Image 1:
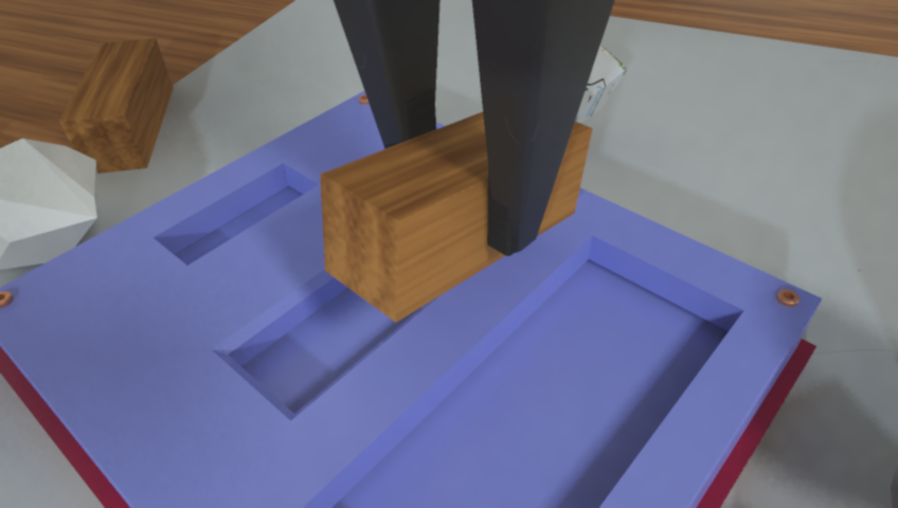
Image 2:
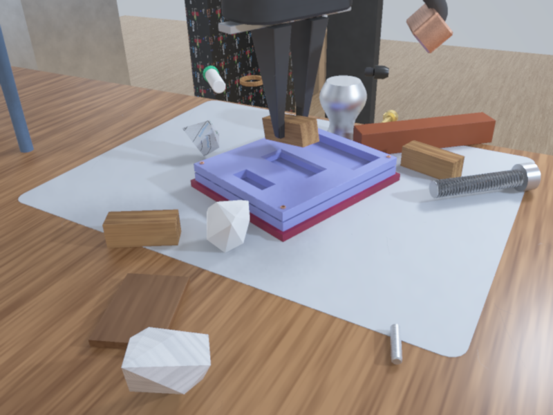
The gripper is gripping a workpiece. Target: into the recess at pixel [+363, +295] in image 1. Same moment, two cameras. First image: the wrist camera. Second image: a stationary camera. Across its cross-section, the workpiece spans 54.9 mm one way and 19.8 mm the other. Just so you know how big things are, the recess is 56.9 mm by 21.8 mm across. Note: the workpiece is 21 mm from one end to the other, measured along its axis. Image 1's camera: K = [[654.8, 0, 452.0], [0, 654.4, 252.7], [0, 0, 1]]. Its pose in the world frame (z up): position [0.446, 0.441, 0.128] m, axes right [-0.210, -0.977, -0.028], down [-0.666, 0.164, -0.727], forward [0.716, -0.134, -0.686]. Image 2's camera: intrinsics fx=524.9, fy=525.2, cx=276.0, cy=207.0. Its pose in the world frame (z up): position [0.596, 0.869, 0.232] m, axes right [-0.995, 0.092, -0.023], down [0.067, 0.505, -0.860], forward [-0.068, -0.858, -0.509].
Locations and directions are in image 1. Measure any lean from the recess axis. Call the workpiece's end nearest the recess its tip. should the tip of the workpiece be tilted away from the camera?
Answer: yes
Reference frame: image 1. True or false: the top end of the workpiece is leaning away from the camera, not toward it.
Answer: True
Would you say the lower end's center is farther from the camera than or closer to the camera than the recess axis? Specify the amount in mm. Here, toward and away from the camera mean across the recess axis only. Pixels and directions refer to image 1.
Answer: 1 mm farther
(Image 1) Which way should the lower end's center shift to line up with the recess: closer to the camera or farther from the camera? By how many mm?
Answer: 1 mm closer
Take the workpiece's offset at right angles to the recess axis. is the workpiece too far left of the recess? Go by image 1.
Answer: no
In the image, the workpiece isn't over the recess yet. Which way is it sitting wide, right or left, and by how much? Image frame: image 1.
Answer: Right, 22 mm
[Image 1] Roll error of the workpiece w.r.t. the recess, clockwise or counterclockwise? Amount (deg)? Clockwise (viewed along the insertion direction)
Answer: 2.1° clockwise
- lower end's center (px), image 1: (460,239)
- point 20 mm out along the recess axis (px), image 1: (351,226)
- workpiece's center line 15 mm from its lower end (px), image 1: (466,176)
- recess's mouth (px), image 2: (292,162)
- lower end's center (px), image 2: (291,140)
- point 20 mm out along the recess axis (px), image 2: (292,142)
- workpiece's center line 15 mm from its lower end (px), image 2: (289,124)
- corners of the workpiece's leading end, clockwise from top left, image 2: (265,139), (280,133), (319,141), (303,147)
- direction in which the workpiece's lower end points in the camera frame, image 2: [0.14, 0.90, 0.40]
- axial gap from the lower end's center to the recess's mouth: 13 mm
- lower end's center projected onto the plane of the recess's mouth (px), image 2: (291,152)
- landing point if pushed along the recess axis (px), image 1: (461,282)
